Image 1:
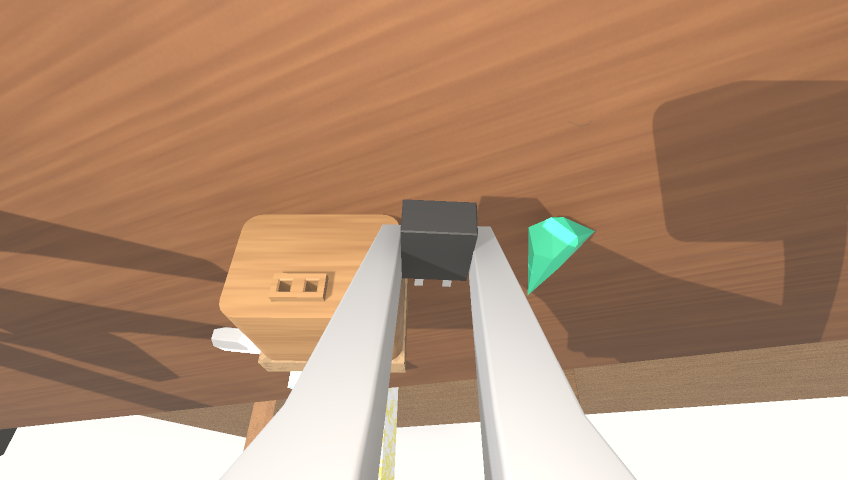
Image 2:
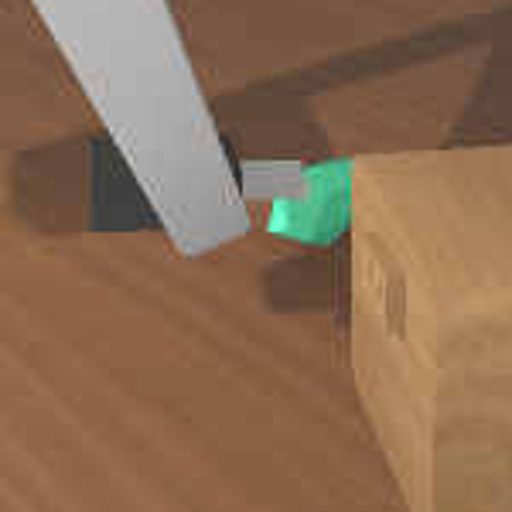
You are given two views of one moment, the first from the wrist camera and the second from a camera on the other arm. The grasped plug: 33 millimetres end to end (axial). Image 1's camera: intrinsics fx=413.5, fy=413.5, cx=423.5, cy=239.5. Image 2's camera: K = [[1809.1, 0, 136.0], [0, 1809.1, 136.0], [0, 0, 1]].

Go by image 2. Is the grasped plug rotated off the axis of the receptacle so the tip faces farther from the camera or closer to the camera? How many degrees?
closer, 1.5°
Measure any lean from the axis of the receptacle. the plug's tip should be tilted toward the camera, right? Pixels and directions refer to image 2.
no
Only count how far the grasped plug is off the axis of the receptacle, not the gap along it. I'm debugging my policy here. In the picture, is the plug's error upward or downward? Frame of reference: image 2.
Upward
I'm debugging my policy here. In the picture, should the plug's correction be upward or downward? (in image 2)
Downward
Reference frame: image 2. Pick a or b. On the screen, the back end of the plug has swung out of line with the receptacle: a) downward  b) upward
b
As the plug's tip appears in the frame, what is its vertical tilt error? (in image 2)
Tip tilted down
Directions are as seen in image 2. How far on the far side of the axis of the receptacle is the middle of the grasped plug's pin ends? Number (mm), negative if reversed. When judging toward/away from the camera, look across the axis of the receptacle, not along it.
37.1
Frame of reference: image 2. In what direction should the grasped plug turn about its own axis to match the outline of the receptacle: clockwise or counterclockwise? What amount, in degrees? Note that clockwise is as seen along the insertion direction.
counterclockwise, 1.2°
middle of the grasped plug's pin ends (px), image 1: (432, 282)
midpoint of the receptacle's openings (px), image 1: (297, 285)
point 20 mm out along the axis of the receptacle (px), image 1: (277, 248)
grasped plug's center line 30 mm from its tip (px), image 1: (438, 224)
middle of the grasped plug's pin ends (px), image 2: (304, 179)
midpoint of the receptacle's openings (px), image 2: (373, 281)
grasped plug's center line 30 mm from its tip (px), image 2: (110, 183)
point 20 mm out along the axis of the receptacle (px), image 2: (224, 292)
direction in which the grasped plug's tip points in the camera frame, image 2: [1.00, -0.02, 0.04]
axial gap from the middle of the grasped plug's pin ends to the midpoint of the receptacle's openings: 2.4 mm
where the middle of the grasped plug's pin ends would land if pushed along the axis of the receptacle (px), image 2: (319, 178)
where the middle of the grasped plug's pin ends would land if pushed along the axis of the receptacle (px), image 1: (432, 286)
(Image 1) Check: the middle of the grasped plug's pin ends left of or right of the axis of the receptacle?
right
